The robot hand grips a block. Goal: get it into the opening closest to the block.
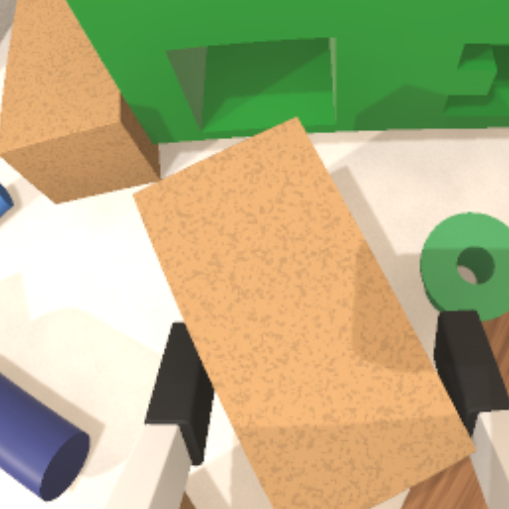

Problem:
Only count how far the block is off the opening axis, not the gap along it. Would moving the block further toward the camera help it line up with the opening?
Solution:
Yes

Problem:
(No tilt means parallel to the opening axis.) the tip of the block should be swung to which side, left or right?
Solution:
right

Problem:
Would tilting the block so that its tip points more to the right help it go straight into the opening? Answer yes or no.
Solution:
yes

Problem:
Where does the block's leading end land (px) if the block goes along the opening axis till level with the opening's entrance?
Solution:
(231, 98)

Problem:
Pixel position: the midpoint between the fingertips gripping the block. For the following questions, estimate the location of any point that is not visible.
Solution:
(325, 341)

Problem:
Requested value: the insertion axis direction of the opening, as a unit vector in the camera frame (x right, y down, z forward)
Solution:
[-0.03, -0.95, 0.31]

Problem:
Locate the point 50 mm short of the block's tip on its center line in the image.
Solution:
(312, 359)

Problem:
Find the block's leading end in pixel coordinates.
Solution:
(229, 188)

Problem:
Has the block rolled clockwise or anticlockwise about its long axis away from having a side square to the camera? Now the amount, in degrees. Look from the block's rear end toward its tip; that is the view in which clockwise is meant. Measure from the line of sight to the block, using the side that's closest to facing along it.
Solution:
Clockwise, 1°

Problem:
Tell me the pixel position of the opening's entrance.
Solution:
(259, 90)

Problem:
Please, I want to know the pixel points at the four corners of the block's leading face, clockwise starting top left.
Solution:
(132, 193), (296, 116), (303, 184), (177, 244)

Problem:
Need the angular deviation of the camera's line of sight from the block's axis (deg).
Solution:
66°

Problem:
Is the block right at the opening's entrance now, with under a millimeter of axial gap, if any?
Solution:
No
